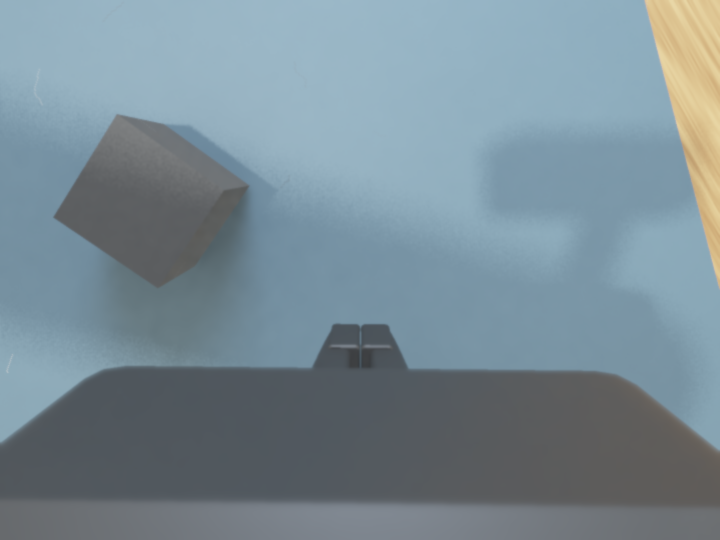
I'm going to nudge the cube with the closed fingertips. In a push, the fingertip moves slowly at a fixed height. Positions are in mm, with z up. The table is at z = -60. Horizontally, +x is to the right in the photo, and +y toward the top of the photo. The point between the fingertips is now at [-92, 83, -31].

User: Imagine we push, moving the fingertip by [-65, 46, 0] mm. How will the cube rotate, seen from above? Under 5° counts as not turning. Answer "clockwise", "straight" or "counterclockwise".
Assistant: straight

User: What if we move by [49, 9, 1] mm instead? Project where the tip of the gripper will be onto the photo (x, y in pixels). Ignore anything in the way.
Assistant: [514, 322]

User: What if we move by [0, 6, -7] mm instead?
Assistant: [360, 324]
